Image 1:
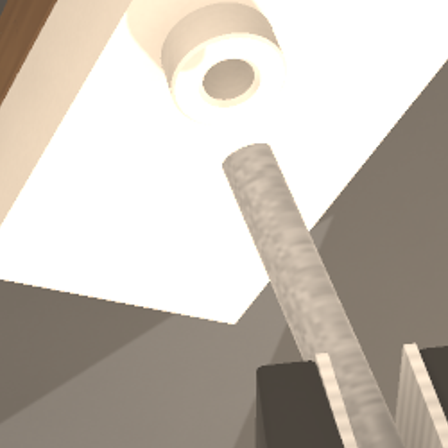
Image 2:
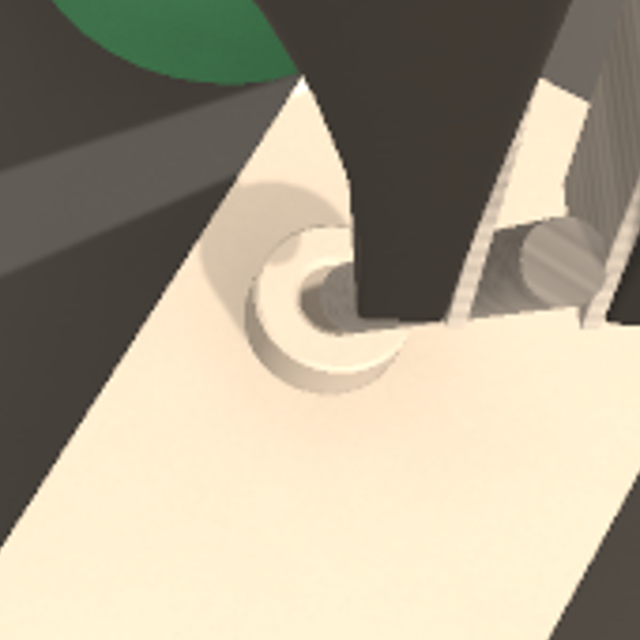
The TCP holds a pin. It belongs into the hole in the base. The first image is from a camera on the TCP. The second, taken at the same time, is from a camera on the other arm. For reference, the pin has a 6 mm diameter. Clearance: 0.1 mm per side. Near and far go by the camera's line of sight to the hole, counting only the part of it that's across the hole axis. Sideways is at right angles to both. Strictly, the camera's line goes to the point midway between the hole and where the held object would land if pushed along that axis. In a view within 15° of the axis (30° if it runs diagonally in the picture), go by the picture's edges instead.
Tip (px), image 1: x=246, y=157
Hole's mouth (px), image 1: x=229, y=83
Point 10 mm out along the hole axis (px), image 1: x=250, y=140
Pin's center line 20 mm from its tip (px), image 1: x=315, y=315
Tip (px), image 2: x=355, y=297
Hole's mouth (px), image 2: x=335, y=295
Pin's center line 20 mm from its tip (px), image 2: x=449, y=281
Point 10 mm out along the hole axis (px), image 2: x=358, y=252
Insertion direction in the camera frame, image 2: [0.06, 0.38, 0.92]
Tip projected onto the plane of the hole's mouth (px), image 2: x=335, y=334
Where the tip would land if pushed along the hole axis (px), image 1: x=228, y=106
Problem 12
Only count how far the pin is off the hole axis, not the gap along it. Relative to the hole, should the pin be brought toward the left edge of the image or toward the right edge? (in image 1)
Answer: It should be brought toward the right edge.
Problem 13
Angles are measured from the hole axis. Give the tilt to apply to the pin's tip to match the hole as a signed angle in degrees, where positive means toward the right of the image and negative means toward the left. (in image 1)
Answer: +4°
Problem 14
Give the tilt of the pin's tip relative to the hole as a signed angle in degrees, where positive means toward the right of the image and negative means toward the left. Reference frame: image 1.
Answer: -4°
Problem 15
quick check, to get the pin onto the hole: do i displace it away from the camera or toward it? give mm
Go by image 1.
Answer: toward the camera, 3.4 mm
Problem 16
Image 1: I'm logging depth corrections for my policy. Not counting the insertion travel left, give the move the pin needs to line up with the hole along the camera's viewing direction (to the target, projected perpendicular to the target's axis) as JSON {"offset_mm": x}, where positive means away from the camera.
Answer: {"offset_mm": -3.4}
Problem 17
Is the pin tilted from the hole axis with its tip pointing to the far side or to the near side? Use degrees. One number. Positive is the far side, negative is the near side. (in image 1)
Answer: -19
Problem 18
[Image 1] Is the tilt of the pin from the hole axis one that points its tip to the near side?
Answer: Yes
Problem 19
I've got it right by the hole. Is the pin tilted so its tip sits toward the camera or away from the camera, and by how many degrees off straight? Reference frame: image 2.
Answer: Tip away from the camera, 12°
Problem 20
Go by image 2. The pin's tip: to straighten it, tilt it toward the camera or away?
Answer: Toward, by 12°.
